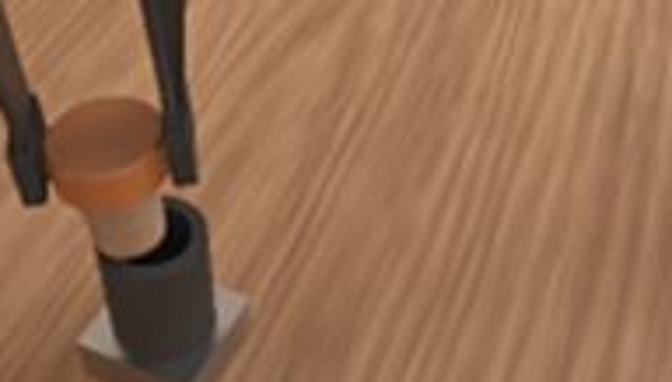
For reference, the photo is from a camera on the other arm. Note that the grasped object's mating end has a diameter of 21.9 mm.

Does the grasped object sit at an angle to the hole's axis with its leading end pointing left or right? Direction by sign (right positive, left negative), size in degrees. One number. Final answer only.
4

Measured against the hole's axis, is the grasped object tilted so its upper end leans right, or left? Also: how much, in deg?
Left, 4 deg

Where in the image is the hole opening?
[150, 234]

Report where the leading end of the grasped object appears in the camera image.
[128, 229]

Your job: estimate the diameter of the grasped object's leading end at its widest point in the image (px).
73 px

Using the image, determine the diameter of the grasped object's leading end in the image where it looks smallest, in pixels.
51 px

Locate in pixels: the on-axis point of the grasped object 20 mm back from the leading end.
[113, 174]

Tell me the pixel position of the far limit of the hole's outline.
[145, 205]

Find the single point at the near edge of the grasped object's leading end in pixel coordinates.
[132, 256]

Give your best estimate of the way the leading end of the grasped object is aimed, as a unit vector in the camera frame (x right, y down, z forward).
[0.15, 0.70, 0.70]

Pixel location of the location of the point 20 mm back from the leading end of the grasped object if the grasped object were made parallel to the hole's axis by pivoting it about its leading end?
[118, 174]

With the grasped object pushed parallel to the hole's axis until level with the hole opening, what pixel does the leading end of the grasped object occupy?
[129, 238]

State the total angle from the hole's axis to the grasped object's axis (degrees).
4 deg
